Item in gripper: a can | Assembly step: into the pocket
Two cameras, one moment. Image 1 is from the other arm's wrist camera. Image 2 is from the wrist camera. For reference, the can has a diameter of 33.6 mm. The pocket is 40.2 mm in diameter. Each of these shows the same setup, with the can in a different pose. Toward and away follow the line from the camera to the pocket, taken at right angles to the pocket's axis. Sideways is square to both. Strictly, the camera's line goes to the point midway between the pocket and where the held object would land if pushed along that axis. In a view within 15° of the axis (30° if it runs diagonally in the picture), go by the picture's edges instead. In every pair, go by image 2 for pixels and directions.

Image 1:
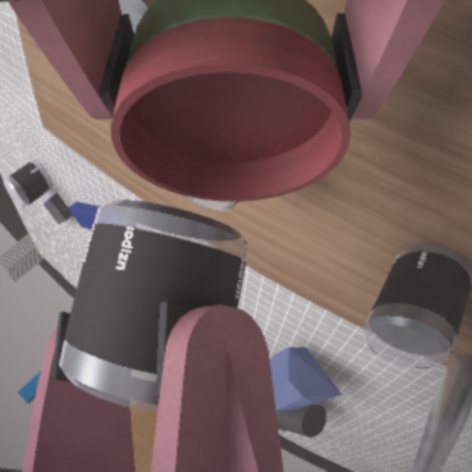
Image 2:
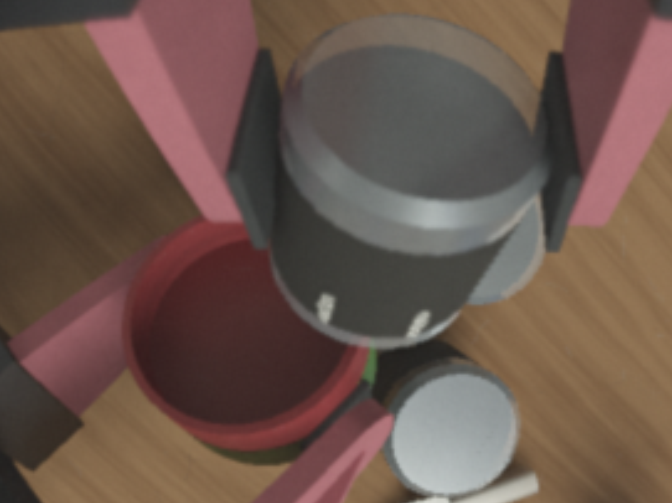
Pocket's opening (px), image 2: (238, 309)
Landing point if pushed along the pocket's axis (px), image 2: (374, 273)

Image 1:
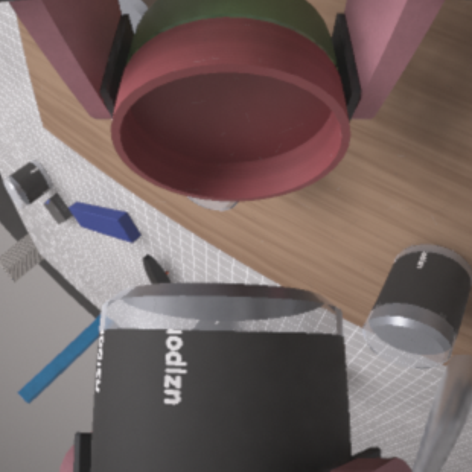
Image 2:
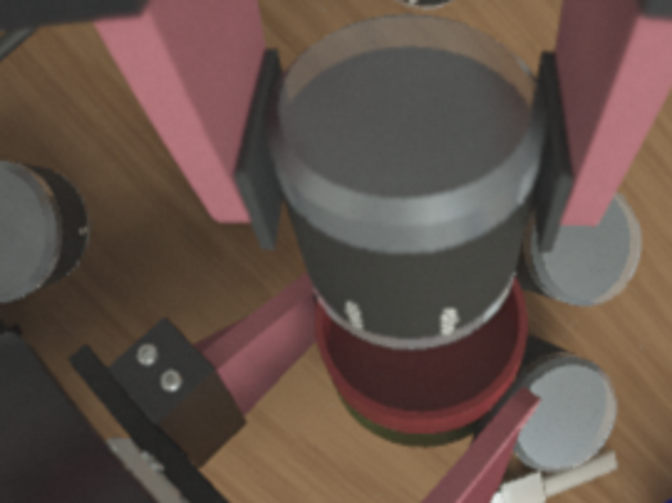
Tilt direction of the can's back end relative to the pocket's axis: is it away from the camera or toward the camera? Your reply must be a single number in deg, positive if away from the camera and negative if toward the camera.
0
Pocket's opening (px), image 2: (420, 316)
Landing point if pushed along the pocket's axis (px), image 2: (416, 327)

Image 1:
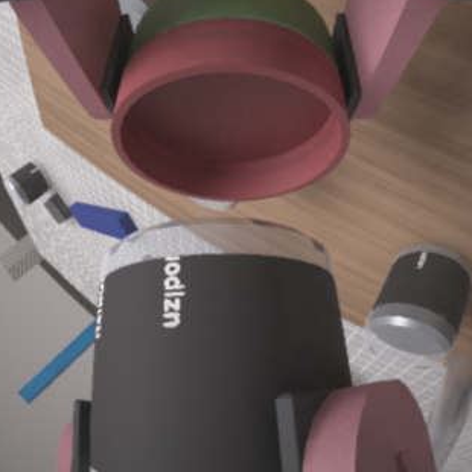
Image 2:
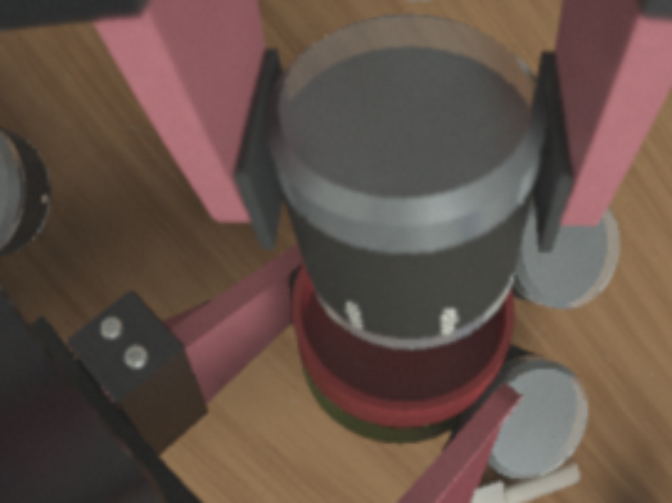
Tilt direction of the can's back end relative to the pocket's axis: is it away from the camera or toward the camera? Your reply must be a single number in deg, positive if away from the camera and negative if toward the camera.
-2
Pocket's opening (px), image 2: (404, 303)
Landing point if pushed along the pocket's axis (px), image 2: (403, 316)

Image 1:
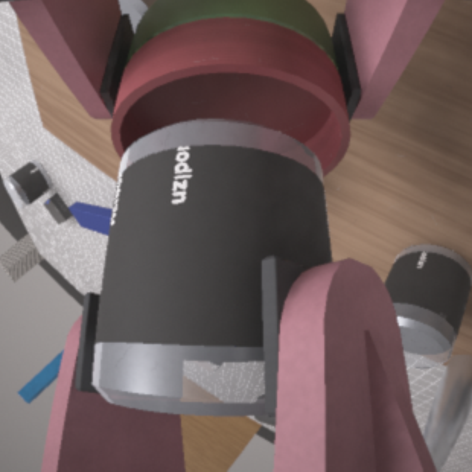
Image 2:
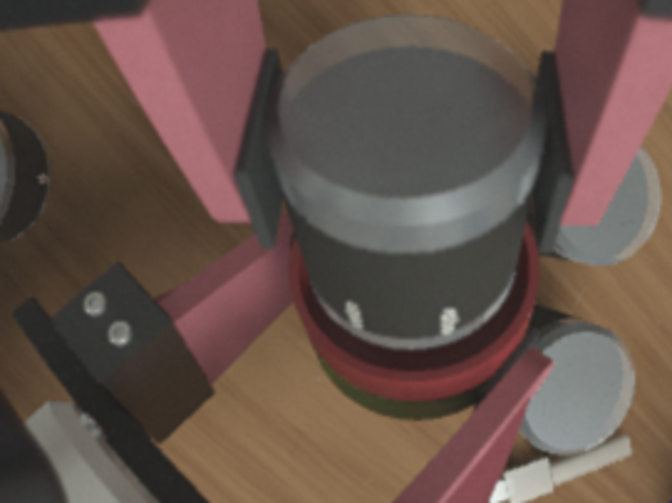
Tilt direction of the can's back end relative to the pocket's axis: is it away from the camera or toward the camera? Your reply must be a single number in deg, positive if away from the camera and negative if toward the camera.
0
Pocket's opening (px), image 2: (413, 261)
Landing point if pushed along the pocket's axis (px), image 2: (412, 273)

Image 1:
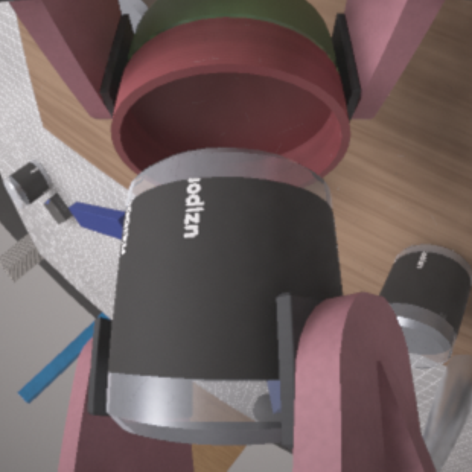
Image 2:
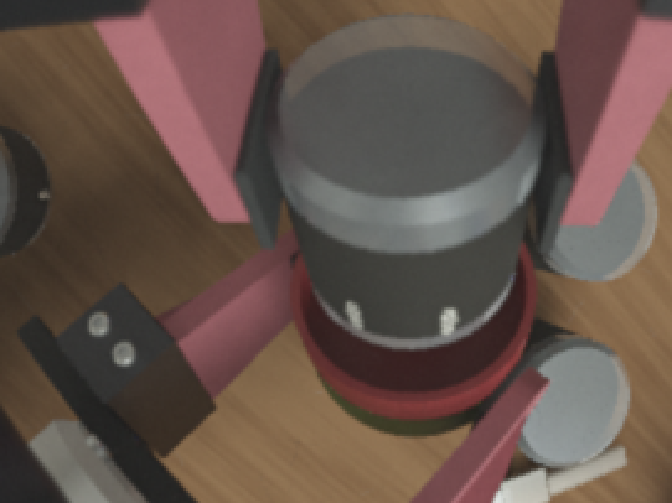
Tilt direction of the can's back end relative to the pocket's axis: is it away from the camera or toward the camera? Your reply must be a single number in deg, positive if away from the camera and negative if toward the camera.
0
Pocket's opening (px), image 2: (412, 283)
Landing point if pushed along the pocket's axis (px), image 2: (412, 283)
